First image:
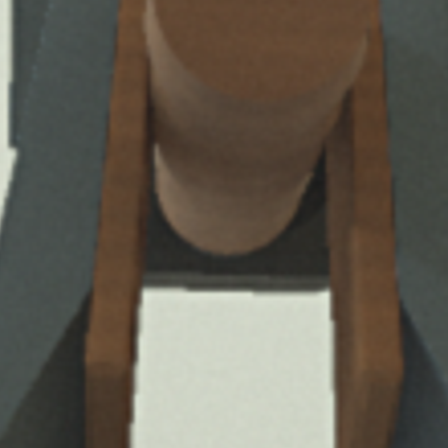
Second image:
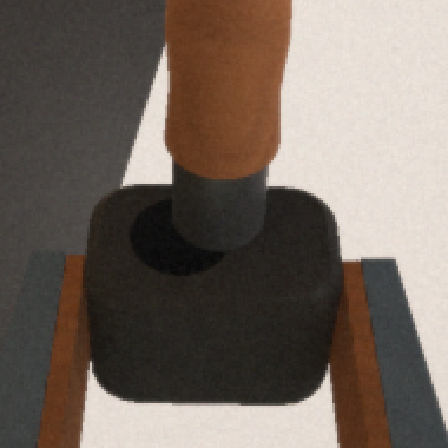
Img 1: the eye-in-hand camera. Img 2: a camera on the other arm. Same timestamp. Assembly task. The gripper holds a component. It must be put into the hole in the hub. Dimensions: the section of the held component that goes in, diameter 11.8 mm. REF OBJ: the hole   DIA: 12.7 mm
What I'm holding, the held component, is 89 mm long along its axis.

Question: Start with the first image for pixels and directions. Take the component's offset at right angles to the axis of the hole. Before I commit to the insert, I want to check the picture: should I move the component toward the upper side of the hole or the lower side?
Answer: Move it toward the upper side in the picture.
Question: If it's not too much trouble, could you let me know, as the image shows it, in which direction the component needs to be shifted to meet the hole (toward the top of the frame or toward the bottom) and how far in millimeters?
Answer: Toward the top of the frame, 2.9 mm
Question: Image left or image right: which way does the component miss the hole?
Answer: Image left
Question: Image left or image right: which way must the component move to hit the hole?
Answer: Image right
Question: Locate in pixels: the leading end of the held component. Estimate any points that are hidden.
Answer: (226, 197)
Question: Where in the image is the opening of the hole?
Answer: (273, 167)
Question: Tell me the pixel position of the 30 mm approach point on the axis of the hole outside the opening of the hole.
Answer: (289, 116)
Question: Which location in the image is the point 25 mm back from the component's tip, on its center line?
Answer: (232, 159)
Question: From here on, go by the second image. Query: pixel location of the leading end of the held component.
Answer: (217, 217)
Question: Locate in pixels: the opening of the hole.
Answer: (180, 235)
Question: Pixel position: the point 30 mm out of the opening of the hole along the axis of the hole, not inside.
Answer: (184, 51)
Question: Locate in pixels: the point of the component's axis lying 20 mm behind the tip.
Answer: (224, 101)
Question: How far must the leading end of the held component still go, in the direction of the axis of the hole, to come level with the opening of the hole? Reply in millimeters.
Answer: 0.2 mm
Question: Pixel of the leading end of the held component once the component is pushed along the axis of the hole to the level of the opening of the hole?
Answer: (217, 217)
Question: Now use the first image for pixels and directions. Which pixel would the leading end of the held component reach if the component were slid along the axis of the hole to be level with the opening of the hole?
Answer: (226, 197)
